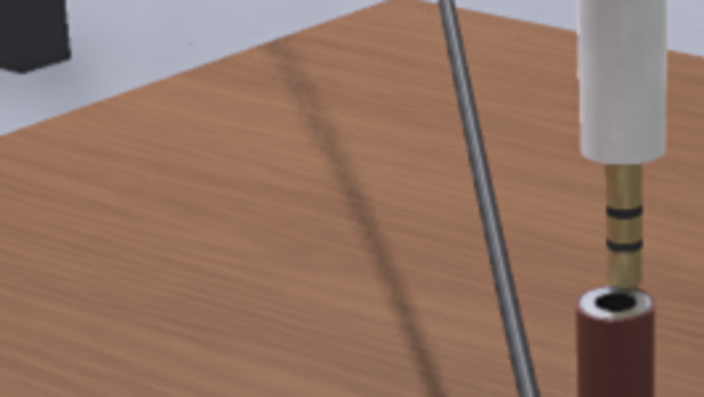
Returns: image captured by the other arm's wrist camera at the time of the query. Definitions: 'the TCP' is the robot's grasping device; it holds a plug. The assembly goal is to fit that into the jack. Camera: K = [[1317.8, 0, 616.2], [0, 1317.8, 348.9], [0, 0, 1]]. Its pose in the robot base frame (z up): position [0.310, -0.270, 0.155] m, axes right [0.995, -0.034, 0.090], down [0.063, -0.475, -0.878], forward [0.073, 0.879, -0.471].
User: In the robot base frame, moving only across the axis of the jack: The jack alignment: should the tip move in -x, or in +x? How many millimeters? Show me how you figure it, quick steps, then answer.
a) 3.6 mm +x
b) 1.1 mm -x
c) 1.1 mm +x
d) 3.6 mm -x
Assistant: Move right ≈ -1.0 mm, along [0.99, -0.04, 0.09]
Move away from the camera ≈ -3.6 mm, along [0.03, 1.00, 0.01]
x: -1.0 × 0.99 + -3.6 × 0.03 = -1.1 mm
So: b

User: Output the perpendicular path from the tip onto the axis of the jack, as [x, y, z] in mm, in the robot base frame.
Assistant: [-1.1, -3.5, -0.1]

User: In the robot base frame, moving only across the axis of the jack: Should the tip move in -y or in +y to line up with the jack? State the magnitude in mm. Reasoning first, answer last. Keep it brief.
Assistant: Move right ≈ -1.0 mm, along [0.99, -0.04, 0.09]
Move away from the camera ≈ -3.6 mm, along [0.03, 1.00, 0.01]
y: -1.0 × -0.04 + -3.6 × 1.0 = -3.6 mm
So: -y, 3.6 mm

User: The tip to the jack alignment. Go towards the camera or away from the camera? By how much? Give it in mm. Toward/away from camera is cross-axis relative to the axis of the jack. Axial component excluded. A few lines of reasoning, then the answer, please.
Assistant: Tip at (625,284), jack at (615,302)
Gap along the axis ≈ 0.2 mm
Pushed straight in, it lands at (625,286)
Its miss has a component of 16.5 px away from the camera
Scale that way ≈ 4.59 px/mm
Offset = 16.5 / 4.59 = 3.6 mm
So: towards, 3.6 mm

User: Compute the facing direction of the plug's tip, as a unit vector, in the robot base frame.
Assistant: [0.11, 0.01, -0.99]

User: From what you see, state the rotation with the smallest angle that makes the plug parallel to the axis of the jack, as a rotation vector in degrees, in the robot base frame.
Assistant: [0, 1, 0]
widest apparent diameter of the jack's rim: 43 px
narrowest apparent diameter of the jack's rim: 20 px
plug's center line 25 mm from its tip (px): (622,32)
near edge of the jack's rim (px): (615,312)
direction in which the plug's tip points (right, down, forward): [0.02, 0.88, 0.48]
